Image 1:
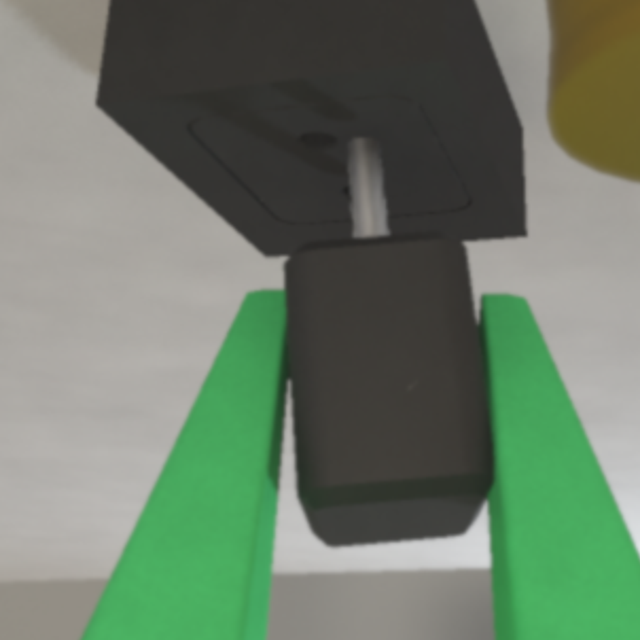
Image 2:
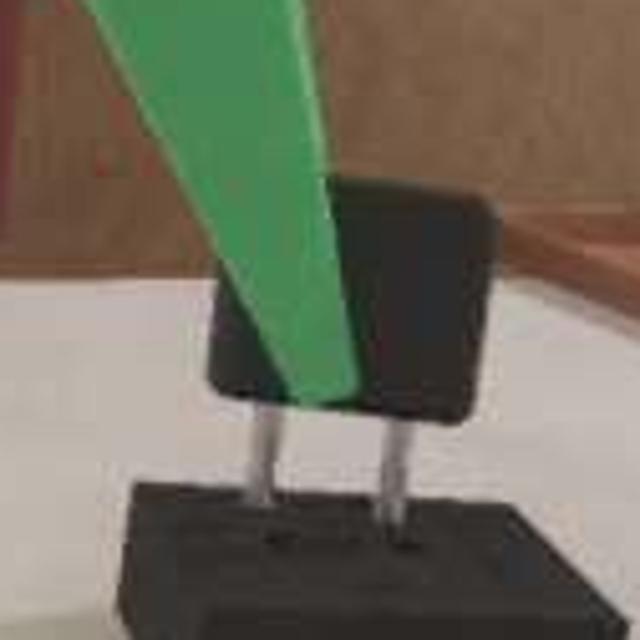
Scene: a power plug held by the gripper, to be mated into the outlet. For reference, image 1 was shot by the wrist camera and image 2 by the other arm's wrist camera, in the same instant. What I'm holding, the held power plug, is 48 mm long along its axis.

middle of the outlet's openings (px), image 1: [338, 168]
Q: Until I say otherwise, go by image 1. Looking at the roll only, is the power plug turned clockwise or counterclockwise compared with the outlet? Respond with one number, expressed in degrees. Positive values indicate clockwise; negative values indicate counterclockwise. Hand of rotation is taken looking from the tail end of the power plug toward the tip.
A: 16
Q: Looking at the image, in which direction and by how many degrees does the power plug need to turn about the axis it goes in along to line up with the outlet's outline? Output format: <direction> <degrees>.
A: counterclockwise 16
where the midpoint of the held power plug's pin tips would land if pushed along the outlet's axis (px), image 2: [320, 531]
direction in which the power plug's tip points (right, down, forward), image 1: [-0.08, -0.90, 0.43]
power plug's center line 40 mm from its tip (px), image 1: [390, 454]
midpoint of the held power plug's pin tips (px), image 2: [322, 515]
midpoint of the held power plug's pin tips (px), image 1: [363, 172]
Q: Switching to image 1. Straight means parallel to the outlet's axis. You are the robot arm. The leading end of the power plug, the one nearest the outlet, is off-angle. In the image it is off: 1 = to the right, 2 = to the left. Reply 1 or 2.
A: 2
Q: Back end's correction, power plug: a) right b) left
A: b
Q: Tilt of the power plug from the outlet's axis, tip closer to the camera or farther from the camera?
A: farther
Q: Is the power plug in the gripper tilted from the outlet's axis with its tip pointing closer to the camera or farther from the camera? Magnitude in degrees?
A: farther, 2 deg
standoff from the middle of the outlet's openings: 2.4 mm
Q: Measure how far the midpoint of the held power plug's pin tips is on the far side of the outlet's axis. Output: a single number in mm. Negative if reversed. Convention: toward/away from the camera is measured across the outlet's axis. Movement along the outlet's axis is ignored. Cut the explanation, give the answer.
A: -4.1
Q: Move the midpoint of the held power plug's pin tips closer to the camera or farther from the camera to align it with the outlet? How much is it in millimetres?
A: farther, 4.1 mm
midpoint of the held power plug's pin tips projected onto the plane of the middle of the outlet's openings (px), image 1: [364, 157]
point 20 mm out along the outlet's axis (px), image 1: [334, 298]
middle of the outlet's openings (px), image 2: [347, 544]
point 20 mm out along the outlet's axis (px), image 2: [370, 412]
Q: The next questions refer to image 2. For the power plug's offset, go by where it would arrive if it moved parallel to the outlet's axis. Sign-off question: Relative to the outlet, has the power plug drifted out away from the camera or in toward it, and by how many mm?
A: Out away from the camera, 3.5 mm
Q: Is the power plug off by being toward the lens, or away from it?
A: Away from the lens, 3.5 mm.
